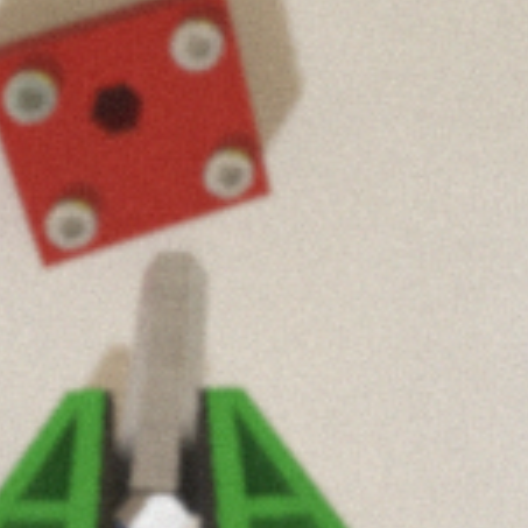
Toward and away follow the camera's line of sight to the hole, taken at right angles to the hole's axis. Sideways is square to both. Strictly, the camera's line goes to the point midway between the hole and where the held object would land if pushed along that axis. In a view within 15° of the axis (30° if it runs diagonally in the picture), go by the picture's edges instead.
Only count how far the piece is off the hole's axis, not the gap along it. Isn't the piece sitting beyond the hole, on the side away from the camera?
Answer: Yes

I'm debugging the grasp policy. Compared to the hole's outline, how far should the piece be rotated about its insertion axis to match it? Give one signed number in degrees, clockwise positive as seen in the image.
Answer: -13°

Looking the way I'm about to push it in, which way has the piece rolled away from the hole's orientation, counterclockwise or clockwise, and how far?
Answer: Clockwise, 13°.

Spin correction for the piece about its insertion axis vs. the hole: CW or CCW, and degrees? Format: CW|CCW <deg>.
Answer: CCW 13

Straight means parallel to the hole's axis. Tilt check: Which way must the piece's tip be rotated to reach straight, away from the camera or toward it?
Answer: The tip must be rotated 3° away from the camera.

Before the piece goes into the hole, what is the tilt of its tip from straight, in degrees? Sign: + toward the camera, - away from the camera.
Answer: +3°

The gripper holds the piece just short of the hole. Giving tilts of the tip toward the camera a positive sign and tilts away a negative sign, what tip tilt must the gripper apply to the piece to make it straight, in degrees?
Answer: -3°

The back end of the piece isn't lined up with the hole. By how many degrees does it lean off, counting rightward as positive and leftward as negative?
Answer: -20°

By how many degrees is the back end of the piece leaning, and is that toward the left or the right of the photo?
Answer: 20°, toward the left.

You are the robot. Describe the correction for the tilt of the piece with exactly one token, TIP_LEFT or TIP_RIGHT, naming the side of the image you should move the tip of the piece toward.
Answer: TIP_LEFT

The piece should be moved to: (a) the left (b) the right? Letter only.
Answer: b
